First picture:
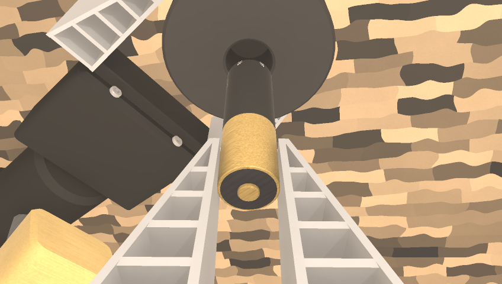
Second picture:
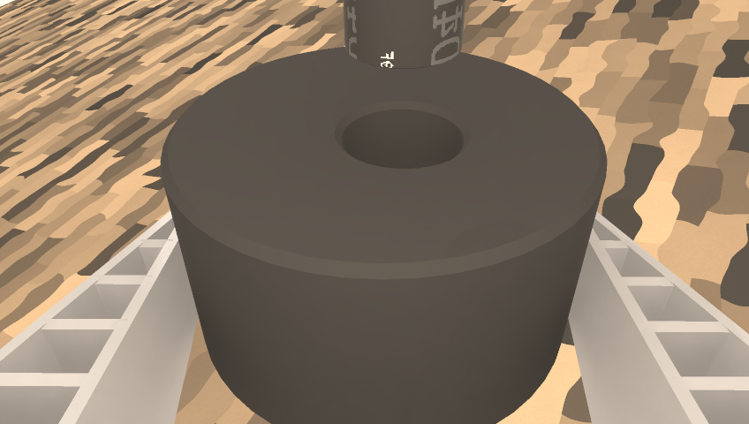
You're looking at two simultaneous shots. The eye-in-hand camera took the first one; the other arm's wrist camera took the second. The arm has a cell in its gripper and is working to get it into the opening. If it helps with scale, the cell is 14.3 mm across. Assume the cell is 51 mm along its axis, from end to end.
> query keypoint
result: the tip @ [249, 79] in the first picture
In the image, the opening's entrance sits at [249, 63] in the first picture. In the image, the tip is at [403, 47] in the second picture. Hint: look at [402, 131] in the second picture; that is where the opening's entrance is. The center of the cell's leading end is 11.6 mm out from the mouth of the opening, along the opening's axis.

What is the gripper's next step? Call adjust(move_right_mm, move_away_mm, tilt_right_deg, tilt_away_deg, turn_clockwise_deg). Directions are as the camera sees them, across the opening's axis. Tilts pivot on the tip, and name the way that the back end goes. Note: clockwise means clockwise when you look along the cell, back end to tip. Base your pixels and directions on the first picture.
adjust(-0.2, 0.4, 0, 0, 0)
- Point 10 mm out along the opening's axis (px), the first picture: [249, 77]
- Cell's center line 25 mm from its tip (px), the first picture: [249, 124]
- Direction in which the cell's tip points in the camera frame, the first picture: [0.00, -0.63, 0.78]
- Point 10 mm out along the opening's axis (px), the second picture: [404, 60]
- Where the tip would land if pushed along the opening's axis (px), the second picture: [401, 130]
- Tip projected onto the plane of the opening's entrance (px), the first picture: [249, 62]
